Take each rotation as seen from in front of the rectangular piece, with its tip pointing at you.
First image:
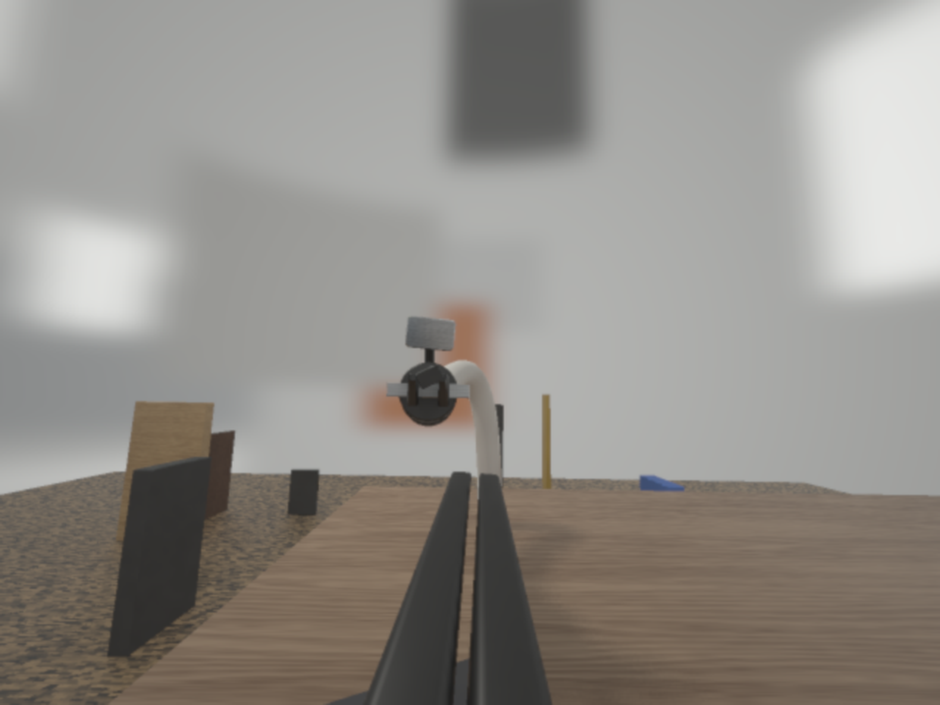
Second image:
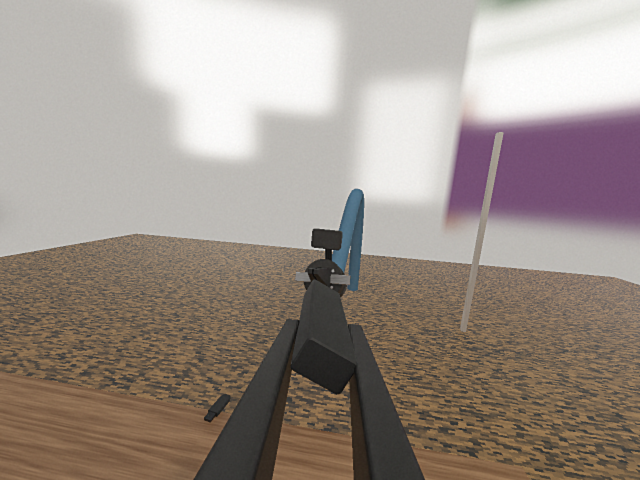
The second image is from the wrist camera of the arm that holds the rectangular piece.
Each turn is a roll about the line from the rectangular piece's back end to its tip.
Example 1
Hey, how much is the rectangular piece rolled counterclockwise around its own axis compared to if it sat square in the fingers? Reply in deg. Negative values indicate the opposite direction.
27
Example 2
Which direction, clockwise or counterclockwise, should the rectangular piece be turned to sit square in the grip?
Clockwise
